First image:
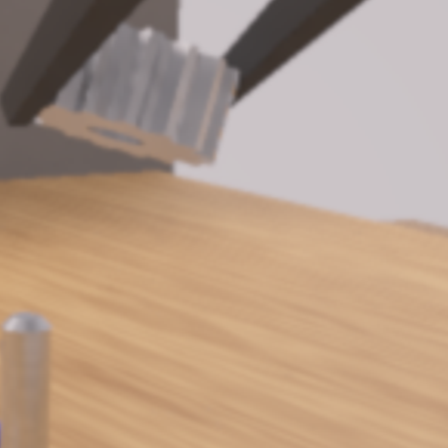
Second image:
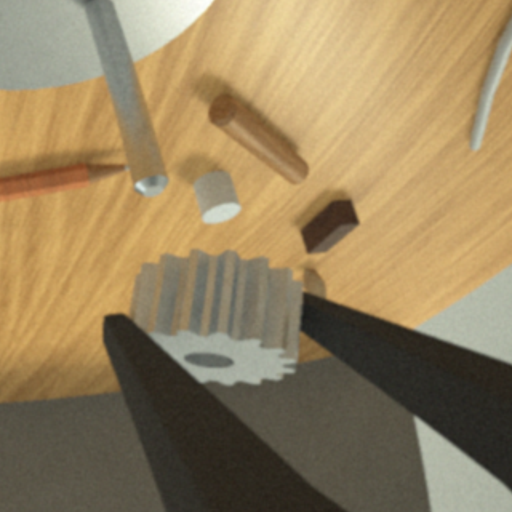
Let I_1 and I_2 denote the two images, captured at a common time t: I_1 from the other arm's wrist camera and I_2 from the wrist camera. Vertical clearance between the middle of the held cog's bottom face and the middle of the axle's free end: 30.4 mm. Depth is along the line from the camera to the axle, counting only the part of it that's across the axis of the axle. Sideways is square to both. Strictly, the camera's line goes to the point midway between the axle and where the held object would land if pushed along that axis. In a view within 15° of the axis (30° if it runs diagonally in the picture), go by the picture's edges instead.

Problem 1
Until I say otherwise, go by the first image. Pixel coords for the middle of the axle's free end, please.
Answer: (26, 315)
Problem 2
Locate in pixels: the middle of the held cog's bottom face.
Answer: (114, 135)
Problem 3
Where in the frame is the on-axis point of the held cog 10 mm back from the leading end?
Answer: (134, 69)
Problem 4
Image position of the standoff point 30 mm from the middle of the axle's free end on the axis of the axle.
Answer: (30, 123)
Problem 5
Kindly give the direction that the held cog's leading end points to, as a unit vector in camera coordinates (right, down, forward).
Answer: [-0.28, 0.96, -0.04]
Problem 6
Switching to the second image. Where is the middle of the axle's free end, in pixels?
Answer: (153, 191)
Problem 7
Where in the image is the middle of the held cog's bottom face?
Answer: (219, 286)
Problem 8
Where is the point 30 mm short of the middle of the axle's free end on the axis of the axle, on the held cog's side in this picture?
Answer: (183, 323)
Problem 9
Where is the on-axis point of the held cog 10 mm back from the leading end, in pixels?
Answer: (211, 342)
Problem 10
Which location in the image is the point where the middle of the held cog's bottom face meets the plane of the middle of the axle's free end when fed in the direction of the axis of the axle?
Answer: (178, 137)
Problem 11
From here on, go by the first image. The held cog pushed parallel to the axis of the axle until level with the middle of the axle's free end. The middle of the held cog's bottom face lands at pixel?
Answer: (108, 343)
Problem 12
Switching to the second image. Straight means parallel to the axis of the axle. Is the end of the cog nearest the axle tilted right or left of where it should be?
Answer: right
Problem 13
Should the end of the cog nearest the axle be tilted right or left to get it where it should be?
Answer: left
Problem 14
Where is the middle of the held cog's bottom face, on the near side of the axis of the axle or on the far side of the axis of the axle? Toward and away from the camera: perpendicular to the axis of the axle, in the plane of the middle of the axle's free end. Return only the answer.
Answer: near side
